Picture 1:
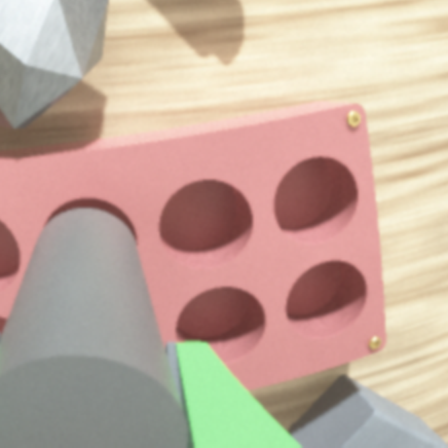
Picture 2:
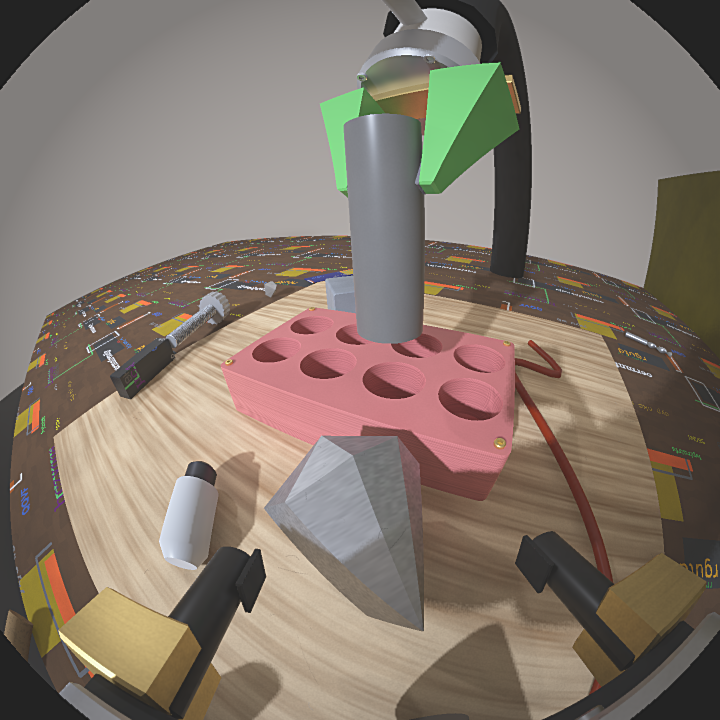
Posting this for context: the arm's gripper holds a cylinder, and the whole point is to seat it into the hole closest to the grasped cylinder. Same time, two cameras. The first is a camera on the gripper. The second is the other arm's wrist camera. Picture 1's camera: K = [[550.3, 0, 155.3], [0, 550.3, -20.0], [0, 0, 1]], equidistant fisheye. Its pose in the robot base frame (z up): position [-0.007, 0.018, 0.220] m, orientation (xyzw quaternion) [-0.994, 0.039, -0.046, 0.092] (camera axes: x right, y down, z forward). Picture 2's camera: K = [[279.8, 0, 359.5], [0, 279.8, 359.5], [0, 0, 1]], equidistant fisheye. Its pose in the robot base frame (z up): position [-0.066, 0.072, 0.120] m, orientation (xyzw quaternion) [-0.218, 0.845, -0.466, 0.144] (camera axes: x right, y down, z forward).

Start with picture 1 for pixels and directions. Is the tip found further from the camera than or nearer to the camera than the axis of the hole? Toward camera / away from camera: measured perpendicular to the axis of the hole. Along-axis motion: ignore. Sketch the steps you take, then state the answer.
Picture 1: tip at (86, 257), hole at (89, 243)
Picture 2: tip at (389, 328), hole at (394, 378)
Let g be the gap along the axis, d the offset away from picture 1's camera, and s the offset to the right in picture 1
s ≈ -0.3 mm
In picture 1 it looks 4.2 mm out along the axis: 0.29 g + 0.96 d = 4.2
In picture 2 it looks 22.4 mm out along the axis: 0.81 g + 0.47 d + 0.34 s = 22.4
Solving: g = 30.6 mm, d = -4.9 mm
Answer: Nearer
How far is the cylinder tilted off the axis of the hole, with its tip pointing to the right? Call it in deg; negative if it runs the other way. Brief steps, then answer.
Tip at (86, 257)
50 mm back along its center line: (83, 332)
If it were straight, that would be at (77, 331)
The difference has a component of 6.1 px to the right
At about 5.11 px/mm, that's 6.1 / 5.11 = 1.2 mm
Its back end leans asin(1.2 / 50) = 1° that way, so its tip points to the left
Answer: -1
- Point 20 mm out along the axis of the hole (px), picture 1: (86, 261)
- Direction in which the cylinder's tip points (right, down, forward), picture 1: [-0.11, 0.18, 0.98]
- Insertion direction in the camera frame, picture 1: [-0.08, 0.19, 0.98]
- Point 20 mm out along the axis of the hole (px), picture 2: (395, 344)
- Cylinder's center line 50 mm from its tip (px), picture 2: (387, 213)
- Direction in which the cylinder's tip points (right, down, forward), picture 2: [0.06, 0.86, 0.51]
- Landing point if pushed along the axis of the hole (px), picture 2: (389, 383)
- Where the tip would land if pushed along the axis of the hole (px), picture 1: (89, 230)
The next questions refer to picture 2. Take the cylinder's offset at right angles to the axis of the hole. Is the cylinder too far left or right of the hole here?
left
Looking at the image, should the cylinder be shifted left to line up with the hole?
No
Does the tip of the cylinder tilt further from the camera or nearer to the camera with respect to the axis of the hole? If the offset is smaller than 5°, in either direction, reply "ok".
ok
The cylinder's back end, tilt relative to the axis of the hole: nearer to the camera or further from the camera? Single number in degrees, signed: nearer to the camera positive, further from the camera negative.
-1
